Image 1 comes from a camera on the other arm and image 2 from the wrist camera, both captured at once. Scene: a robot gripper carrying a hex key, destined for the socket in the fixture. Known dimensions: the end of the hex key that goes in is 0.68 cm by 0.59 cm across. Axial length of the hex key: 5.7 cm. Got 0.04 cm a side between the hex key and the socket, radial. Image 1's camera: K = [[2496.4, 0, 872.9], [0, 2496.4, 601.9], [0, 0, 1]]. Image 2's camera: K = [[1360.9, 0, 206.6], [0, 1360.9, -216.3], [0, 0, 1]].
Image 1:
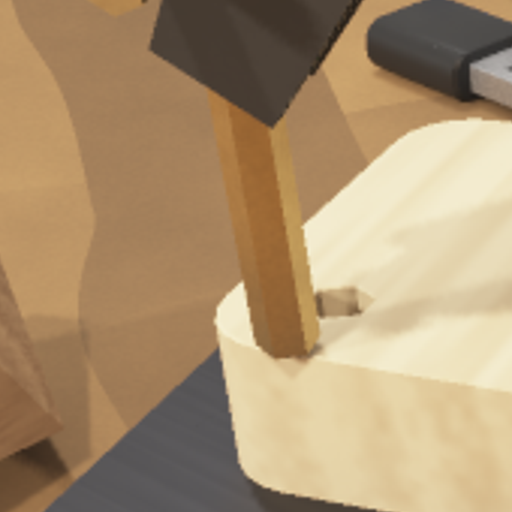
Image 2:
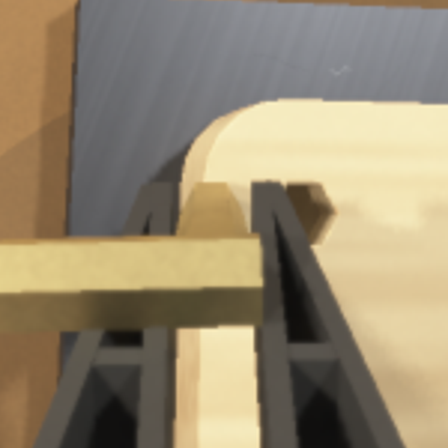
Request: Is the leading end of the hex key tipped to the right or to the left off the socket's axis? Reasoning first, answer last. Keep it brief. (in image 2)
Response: Leading end at x=211, y=209
50 mm back along its center line: x=213, y=273
If it were straight, that would be at x=317, y=220
The difference has a component of 103.2 px to the left
At about 13.12 px/mm, that's 103.2 / 13.12 = 7.9 mm
Its tail end leans asin(7.9 / 50) = 9° that way, so its leading end points to the right
So: right
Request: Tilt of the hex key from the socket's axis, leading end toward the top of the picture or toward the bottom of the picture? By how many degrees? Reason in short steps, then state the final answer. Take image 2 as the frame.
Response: Leading end at x=211, y=209
50 mm back along its center line: x=213, y=273
If it were straight, that would be at x=317, y=220
The difference has a component of 52.6 px toward the bottom of the picture
At about 14.12 px/mm, that's 52.6 / 14.12 = 3.7 mm
Its tail end leans asin(3.7 / 50) = 4° that way, so its leading end points toward the top of the picture
So: 4 deg up
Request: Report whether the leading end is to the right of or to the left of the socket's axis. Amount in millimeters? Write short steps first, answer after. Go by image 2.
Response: Leading end at x=211, y=209, socket at x=304, y=214
Gap along the axis ≈ 0.6 mm
Pushed straight in, it lands at x=210, y=209
Its miss has a component of 94.1 px to the left
Scale that way ≈ 8.84 px/mm
Offset = 94.1 / 8.84 = 10.6 mm
So: 10.6 mm left
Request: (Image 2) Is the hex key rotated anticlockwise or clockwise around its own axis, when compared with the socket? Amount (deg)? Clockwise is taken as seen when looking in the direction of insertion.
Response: 3 deg anticlockwise
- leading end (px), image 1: x=288, y=342
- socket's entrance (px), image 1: x=339, y=301
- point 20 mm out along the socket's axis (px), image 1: x=315, y=128
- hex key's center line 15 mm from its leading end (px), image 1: x=267, y=225
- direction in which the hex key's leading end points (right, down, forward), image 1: [-0.03, 0.70, 0.71]
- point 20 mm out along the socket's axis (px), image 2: x=350, y=218
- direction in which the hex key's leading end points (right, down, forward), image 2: [0.00, 0.21, 0.98]
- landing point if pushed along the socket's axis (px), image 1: x=289, y=347
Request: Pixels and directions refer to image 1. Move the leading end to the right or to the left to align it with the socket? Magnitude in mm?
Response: 5.8 mm right
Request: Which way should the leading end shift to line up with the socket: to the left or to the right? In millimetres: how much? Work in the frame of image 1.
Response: 5.8 mm right
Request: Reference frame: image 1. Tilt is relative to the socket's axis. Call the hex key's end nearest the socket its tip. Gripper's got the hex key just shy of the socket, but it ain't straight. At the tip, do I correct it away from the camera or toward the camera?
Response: Toward
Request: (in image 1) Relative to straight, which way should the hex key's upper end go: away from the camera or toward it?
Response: Its upper end should go away from the camera.
